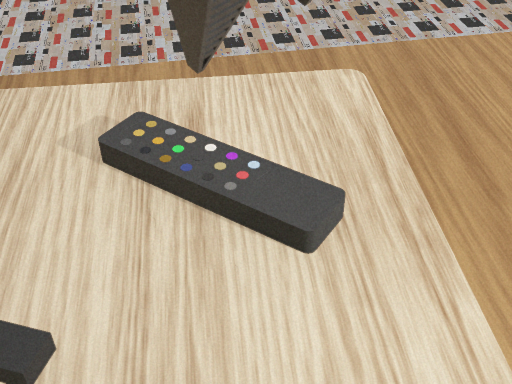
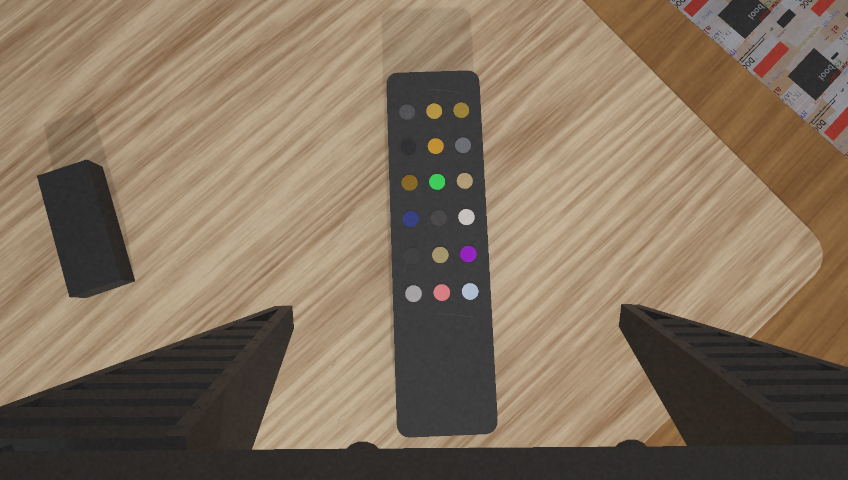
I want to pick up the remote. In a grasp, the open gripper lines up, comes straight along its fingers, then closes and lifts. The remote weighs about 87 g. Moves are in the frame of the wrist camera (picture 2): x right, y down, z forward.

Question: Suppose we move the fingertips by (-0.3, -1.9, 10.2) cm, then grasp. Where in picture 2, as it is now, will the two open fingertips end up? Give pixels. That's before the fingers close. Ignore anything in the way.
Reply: (342, 241) and (530, 241)

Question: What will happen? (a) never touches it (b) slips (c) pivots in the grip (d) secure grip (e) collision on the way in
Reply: d
